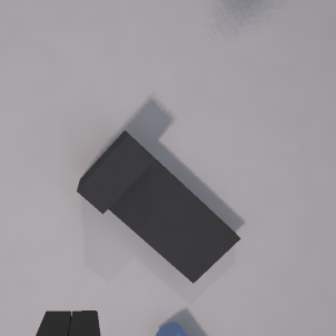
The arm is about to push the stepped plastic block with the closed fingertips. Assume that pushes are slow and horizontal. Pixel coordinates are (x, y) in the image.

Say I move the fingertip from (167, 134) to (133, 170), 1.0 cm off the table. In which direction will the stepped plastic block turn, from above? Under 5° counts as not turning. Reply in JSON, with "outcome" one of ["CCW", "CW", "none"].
{"outcome": "CCW"}
